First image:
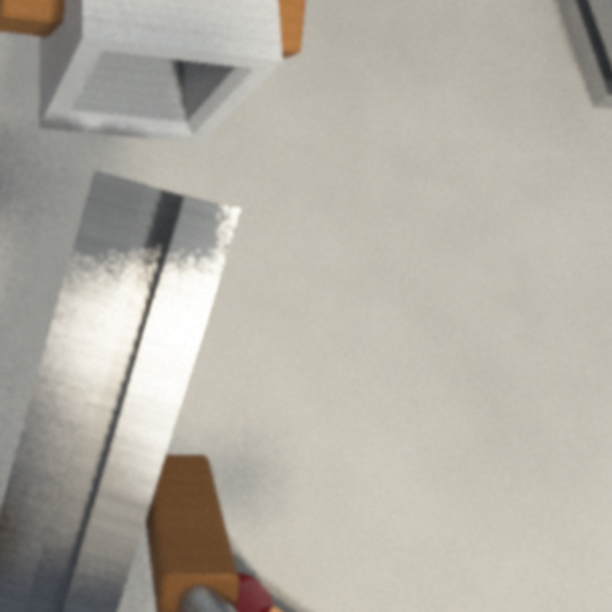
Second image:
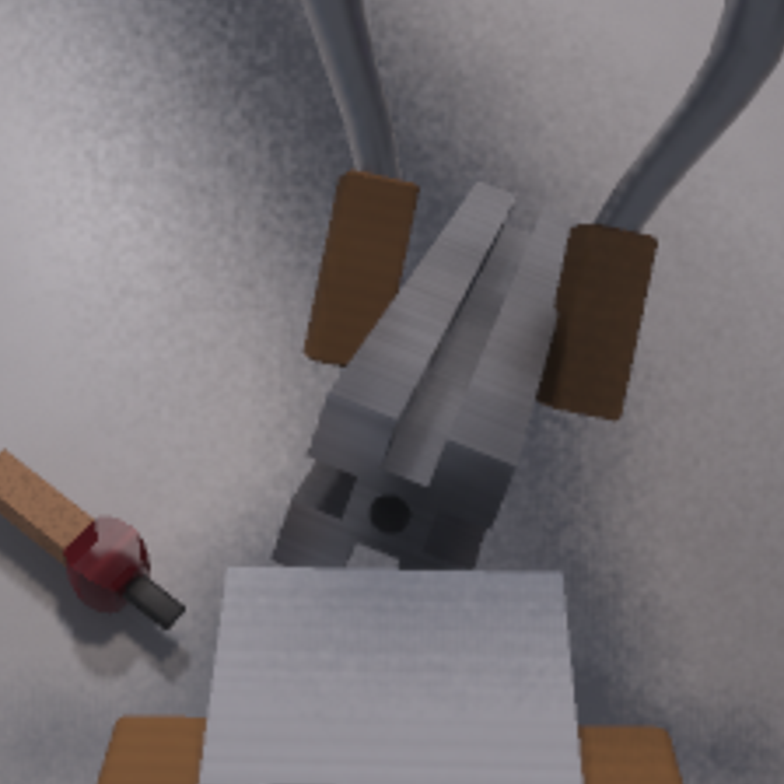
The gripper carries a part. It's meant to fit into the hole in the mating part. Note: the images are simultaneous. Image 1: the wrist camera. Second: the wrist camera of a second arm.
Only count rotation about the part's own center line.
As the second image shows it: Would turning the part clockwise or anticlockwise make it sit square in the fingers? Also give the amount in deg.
Anticlockwise, 5°
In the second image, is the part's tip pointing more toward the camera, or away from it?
Toward
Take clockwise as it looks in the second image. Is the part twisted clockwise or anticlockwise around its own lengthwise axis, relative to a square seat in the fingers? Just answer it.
Clockwise
